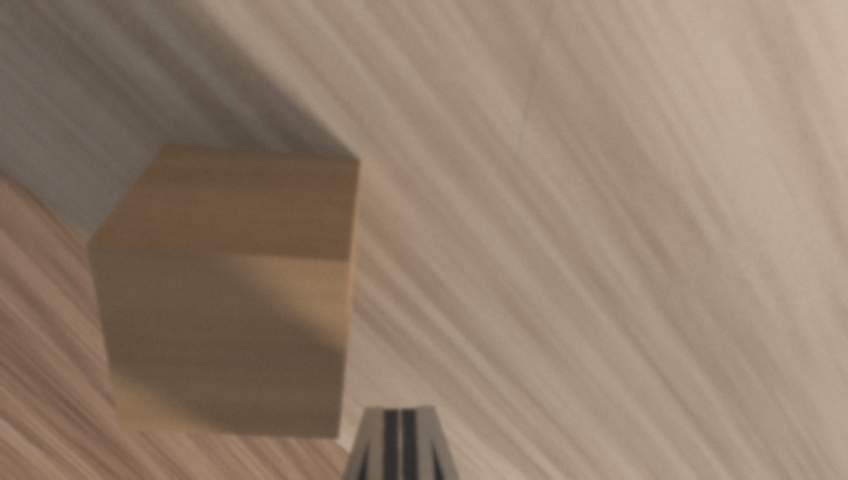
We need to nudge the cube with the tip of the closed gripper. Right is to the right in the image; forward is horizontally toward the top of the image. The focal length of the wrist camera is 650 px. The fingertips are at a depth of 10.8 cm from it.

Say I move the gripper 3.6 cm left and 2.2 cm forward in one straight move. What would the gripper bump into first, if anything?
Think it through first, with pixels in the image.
Path of the gripper's tip: (400, 437) to (151, 340)
Height above the table: 2.5 cm to 2.5 cm
After 0.3 cm, a finger hits the cube at (338, 433).
Answer: The cube

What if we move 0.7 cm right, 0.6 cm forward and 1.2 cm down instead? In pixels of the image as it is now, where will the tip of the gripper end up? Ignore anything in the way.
(437, 359)

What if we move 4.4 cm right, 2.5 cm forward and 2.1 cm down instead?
(645, 238)

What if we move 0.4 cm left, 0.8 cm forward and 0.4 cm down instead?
(374, 383)
